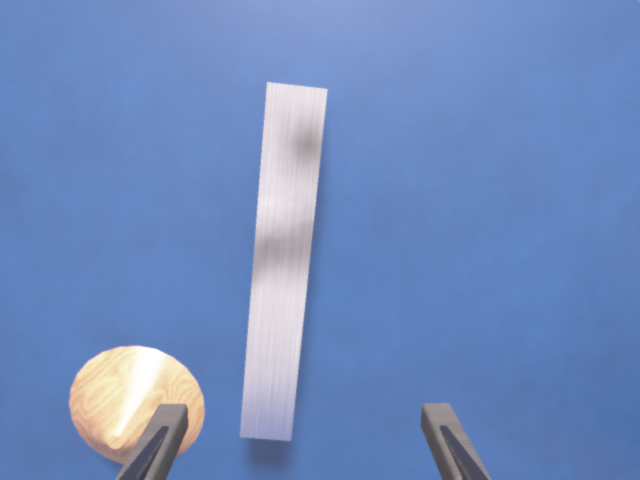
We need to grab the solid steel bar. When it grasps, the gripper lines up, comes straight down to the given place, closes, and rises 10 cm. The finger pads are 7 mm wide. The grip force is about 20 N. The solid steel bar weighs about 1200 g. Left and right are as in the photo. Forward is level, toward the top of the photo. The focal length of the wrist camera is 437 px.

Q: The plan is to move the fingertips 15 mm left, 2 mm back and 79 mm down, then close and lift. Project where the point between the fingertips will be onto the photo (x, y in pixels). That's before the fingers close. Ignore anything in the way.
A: (278, 326)

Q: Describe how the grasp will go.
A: It swings in the fingers, since they grip too far from its center of mass.

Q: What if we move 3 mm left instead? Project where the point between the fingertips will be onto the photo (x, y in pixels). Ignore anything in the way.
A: (297, 415)

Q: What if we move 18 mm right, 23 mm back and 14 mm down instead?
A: (352, 447)

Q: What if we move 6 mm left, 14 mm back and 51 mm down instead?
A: (293, 375)

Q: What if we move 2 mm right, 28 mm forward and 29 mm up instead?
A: (312, 385)

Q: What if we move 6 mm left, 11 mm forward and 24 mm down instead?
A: (290, 354)

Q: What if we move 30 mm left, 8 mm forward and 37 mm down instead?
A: (234, 345)

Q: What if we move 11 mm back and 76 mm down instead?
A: (306, 347)
